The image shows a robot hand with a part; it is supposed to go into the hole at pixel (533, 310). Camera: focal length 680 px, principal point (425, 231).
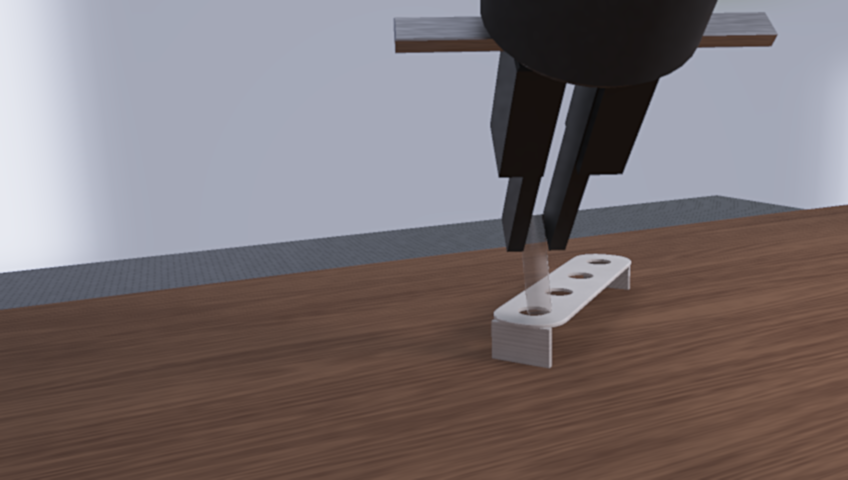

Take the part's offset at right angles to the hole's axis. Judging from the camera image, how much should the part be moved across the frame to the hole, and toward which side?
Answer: 3.1 mm toward the left
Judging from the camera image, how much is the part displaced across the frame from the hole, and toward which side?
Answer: 3.1 mm toward the right
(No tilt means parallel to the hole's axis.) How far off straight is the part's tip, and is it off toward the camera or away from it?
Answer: 8°, toward the camera
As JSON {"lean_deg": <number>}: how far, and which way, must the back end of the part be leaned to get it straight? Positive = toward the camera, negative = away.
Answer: {"lean_deg": 8}
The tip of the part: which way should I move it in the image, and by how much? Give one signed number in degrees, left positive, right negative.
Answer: 5°
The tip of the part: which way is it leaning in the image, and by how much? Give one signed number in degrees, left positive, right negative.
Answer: -5°
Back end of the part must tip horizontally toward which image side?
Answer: Right
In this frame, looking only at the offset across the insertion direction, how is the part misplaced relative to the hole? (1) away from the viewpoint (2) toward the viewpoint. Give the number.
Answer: 2
